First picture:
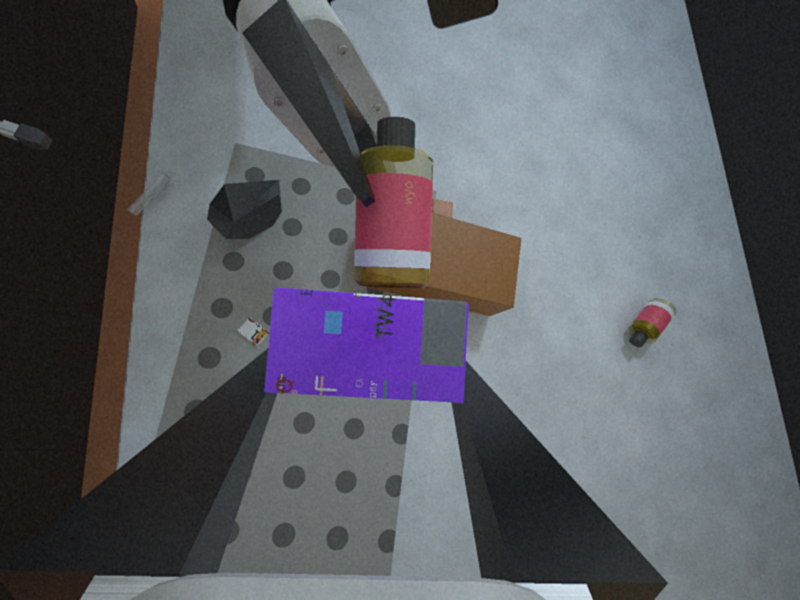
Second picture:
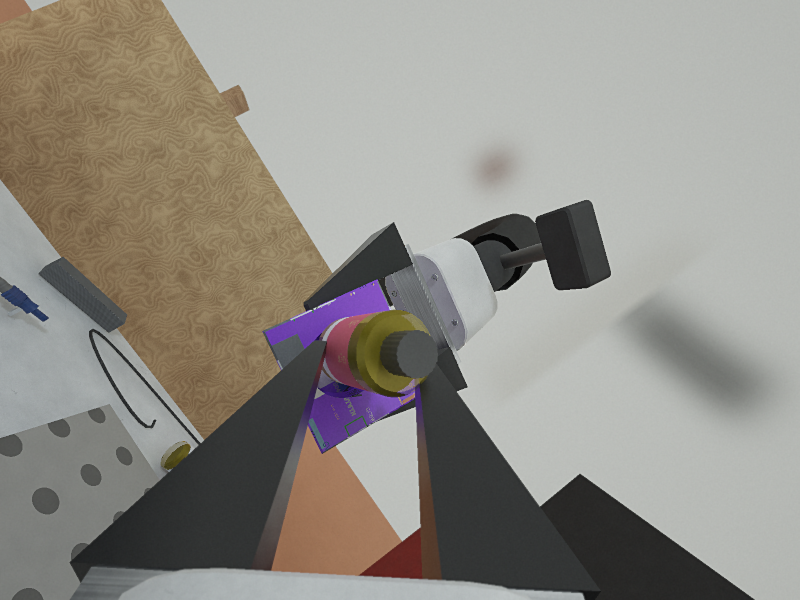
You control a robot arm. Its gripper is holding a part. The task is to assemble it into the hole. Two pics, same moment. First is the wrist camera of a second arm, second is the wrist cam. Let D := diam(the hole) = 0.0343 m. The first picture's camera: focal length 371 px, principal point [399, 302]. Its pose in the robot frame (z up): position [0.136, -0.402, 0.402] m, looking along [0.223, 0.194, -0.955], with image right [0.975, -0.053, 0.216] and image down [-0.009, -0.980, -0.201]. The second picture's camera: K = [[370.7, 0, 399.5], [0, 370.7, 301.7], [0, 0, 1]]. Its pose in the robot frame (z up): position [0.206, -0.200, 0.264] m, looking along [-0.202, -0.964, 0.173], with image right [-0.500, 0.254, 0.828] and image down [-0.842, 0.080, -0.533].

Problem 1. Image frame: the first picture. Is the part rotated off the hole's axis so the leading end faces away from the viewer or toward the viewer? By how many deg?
away, 8 deg
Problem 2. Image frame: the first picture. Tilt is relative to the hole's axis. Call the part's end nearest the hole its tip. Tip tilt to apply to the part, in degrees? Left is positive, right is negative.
+3°
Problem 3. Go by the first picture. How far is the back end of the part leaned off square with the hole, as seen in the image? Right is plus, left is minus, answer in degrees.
-3°
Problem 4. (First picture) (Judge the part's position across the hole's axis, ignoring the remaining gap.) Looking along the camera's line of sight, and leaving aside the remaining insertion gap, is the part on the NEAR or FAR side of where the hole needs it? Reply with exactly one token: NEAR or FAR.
NEAR
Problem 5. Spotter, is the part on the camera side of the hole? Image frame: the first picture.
Yes
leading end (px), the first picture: [391, 286]
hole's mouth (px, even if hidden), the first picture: [378, 300]
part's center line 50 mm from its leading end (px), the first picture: [395, 156]
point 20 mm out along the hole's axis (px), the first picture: [382, 251]
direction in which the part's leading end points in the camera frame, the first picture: [-0.03, 1.00, 0.09]
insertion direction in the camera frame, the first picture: [-0.07, 1.00, -0.06]
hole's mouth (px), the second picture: [344, 361]
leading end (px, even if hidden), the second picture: [347, 350]
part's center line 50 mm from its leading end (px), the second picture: [399, 353]
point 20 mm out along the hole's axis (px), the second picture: [353, 364]
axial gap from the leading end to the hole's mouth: 6.0 mm
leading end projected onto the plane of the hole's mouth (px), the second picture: [345, 349]
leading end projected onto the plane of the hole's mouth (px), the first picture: [390, 301]
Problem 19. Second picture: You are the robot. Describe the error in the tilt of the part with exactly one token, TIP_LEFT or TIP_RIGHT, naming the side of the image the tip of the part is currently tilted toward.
TIP_LEFT
